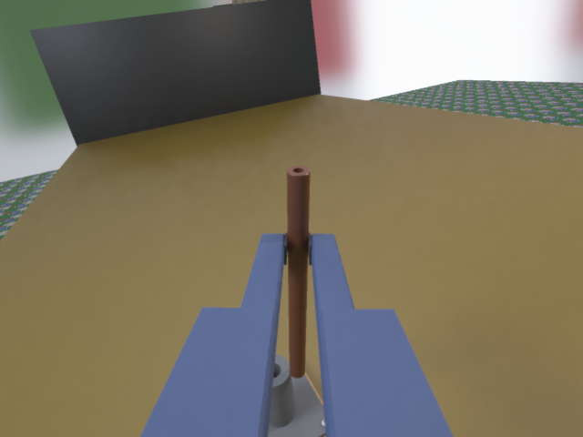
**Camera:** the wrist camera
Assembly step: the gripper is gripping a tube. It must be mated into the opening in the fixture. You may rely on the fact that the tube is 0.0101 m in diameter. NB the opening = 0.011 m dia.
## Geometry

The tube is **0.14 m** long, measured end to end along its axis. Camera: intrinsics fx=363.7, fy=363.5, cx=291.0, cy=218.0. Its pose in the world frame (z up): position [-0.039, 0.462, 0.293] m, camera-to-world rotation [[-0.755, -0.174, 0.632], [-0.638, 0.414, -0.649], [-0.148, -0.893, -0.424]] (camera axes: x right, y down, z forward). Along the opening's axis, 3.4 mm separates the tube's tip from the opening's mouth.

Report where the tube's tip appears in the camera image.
(297, 371)
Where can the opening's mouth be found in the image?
(272, 369)
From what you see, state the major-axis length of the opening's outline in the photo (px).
17
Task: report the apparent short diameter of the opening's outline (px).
15
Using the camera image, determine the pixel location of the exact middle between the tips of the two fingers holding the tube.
(297, 241)
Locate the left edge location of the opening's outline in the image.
(263, 371)
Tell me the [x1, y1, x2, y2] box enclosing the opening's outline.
[263, 362, 280, 377]
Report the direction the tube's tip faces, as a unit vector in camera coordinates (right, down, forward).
[0.00, 0.84, 0.54]
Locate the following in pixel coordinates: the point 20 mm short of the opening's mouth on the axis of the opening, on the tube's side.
(268, 350)
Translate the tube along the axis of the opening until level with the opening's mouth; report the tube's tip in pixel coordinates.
(297, 374)
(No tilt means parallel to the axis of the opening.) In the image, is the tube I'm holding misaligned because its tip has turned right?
No
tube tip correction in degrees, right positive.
4
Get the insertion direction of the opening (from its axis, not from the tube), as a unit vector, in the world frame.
[0.15, -0.07, -0.99]
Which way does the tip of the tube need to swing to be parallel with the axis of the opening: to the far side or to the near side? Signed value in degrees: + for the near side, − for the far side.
0
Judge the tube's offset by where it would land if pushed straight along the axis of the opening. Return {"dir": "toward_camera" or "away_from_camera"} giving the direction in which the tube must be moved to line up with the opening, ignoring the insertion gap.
{"dir": "away_from_camera"}
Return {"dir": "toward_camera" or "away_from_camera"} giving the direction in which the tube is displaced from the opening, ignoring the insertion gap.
{"dir": "toward_camera"}
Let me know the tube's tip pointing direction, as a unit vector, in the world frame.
[0.19, -0.01, -0.98]
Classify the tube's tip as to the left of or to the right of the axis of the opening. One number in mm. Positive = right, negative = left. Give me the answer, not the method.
15.6
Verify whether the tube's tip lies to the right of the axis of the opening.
Yes
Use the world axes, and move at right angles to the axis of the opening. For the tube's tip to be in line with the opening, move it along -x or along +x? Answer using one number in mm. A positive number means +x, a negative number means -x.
15.1
